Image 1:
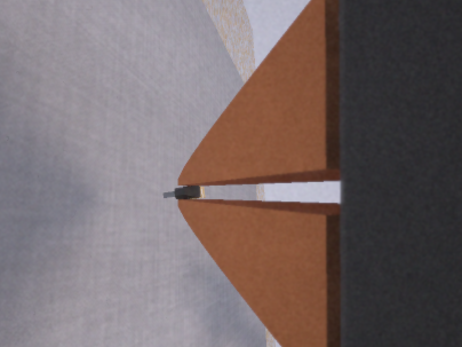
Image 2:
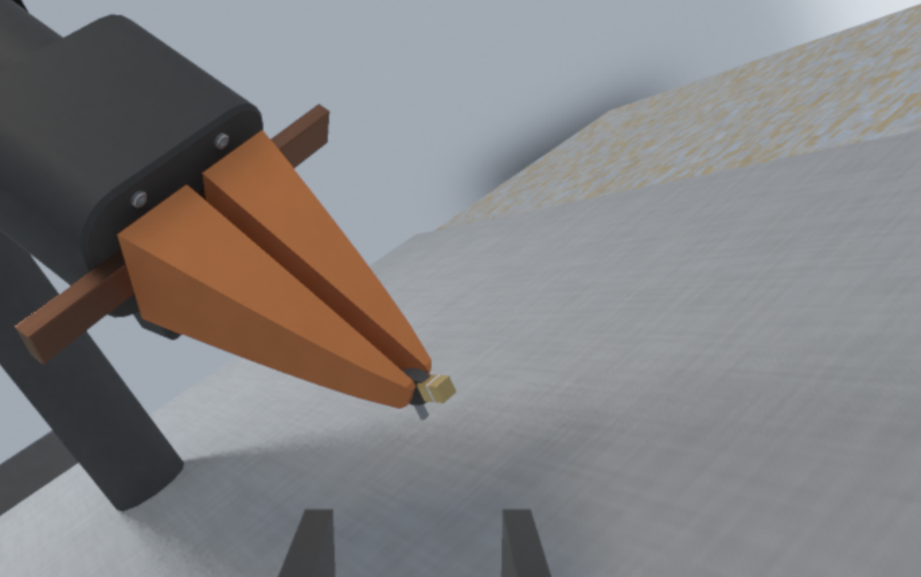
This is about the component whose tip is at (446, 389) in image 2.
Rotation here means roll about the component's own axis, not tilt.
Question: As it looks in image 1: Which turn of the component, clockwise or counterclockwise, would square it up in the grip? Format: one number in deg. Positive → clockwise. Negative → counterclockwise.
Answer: 7.1
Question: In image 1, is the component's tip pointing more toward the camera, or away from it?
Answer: Away
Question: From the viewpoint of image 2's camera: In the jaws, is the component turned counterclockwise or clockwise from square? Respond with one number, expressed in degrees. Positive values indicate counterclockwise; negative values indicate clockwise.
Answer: -7.1
